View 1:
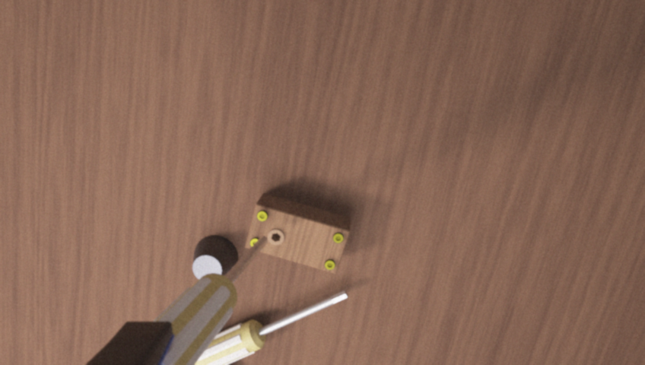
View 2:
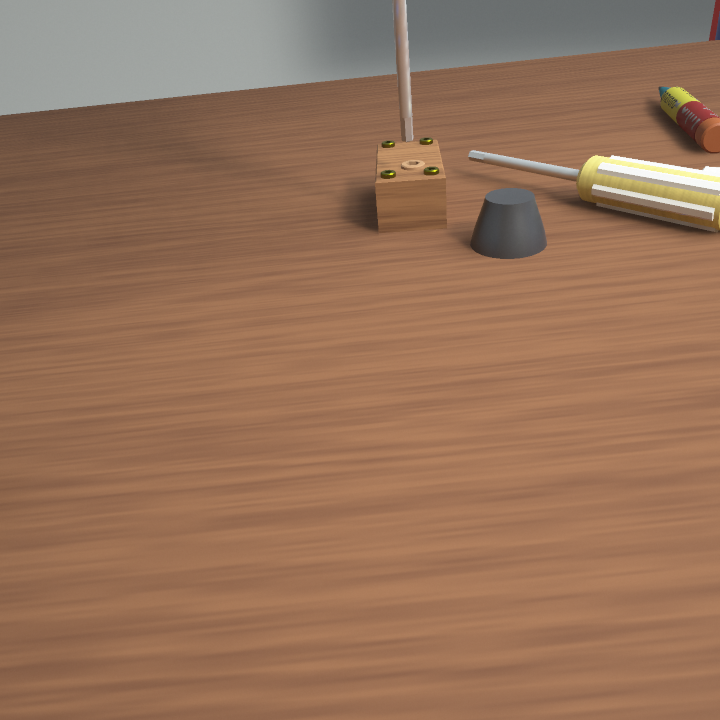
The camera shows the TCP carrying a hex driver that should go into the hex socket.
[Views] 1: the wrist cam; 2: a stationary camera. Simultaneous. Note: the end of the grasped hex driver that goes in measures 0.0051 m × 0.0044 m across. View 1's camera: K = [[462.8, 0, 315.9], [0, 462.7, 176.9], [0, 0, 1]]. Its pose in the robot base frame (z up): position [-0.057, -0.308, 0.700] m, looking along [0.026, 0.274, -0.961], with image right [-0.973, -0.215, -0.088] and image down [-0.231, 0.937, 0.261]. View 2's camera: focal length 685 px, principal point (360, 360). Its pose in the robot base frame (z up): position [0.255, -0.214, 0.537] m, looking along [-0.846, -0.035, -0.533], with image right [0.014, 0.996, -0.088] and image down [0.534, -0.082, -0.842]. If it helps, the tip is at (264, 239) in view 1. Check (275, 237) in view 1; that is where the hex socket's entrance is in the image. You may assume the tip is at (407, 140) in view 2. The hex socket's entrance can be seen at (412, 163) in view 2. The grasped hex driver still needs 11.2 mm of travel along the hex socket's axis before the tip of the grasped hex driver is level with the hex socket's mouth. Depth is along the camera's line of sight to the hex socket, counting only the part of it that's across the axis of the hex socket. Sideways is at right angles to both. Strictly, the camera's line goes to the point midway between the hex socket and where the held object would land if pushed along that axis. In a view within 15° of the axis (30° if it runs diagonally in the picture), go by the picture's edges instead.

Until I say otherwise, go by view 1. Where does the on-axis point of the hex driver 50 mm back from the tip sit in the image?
(231, 277)
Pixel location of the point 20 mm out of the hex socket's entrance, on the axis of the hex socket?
(269, 251)
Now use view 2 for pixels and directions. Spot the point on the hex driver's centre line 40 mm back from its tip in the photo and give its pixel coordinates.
(401, 35)
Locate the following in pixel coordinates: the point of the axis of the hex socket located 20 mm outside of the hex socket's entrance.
(410, 114)
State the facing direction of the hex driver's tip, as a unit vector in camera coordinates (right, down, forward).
[0.10, 0.77, 0.63]
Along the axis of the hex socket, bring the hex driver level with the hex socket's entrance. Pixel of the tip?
(408, 167)
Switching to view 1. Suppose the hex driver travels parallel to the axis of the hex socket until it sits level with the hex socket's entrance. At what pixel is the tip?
(268, 232)
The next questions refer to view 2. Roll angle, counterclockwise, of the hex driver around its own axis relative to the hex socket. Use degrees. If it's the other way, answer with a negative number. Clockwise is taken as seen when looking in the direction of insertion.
15.3
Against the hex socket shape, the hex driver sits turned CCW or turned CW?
CCW
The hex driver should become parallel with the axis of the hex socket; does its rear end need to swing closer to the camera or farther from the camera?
Farther
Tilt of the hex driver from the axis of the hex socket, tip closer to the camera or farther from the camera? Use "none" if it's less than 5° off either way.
Farther
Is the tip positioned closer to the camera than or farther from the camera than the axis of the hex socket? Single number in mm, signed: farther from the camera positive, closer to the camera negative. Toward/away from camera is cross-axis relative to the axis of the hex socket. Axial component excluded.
-5
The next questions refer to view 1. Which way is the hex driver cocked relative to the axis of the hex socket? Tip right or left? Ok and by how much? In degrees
Right, 6.8°
